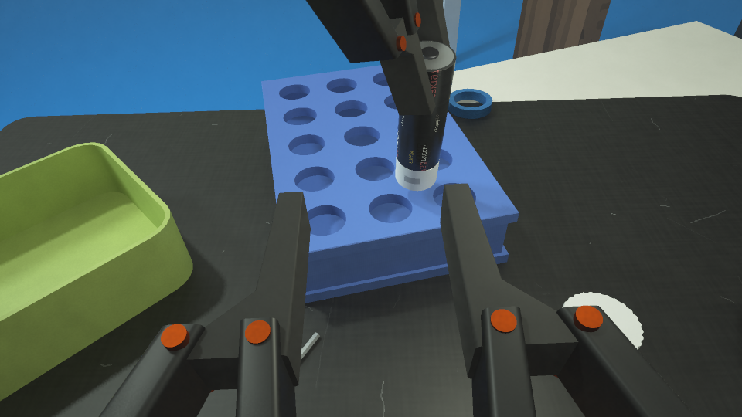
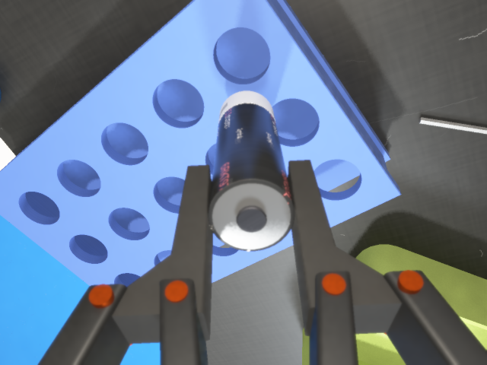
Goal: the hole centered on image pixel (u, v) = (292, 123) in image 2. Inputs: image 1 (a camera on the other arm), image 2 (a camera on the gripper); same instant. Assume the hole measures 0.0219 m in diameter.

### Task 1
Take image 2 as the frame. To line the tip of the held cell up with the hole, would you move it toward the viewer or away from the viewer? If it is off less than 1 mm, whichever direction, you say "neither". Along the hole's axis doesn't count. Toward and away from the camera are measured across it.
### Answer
away

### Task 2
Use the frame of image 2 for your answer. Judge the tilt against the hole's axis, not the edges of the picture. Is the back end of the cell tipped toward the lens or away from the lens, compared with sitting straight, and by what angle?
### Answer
Toward the lens, 7°

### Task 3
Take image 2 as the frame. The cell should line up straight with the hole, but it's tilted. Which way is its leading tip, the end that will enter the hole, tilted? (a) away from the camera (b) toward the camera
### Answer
a

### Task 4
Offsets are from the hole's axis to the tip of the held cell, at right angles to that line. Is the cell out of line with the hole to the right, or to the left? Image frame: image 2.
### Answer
left

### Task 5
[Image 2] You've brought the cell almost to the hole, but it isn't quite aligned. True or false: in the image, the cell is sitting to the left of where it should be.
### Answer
True

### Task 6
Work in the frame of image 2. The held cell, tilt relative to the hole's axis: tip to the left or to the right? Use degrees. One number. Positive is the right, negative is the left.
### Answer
-7

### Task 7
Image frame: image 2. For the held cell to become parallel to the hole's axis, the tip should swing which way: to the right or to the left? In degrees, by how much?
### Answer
right, 7°

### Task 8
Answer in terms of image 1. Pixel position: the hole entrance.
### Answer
(390, 207)

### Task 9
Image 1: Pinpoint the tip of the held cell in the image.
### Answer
(415, 175)

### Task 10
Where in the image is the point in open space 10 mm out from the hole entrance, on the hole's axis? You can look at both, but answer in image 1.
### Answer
(390, 192)

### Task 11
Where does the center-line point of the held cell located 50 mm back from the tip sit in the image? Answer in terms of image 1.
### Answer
(424, 96)

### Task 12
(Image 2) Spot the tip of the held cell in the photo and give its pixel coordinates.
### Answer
(246, 117)

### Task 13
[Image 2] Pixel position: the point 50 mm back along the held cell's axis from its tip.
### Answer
(249, 178)

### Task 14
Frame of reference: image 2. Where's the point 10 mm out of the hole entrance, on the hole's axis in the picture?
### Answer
(291, 134)

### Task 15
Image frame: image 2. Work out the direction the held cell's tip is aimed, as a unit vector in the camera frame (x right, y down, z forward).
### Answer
[-0.01, -0.48, 0.88]

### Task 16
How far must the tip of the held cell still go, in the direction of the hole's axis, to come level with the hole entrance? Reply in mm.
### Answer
10 mm

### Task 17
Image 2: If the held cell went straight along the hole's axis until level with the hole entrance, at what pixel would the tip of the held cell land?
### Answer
(249, 106)

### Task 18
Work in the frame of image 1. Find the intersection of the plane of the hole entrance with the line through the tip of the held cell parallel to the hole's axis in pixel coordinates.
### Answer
(415, 190)
